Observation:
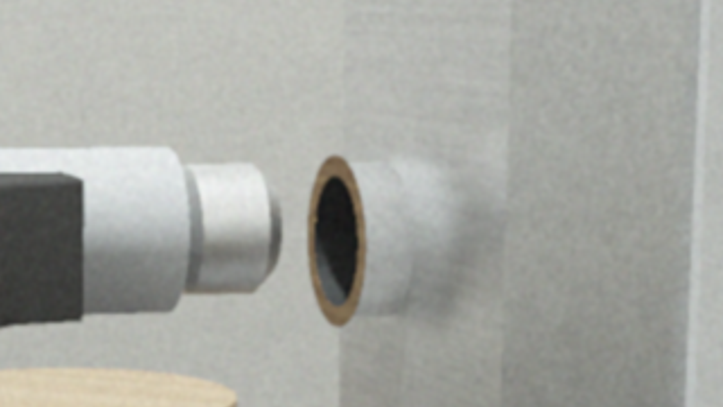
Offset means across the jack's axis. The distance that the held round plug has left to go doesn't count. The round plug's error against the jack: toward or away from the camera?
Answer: Away
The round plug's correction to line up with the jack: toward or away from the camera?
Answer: Toward
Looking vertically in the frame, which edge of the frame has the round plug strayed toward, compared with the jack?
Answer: The top edge
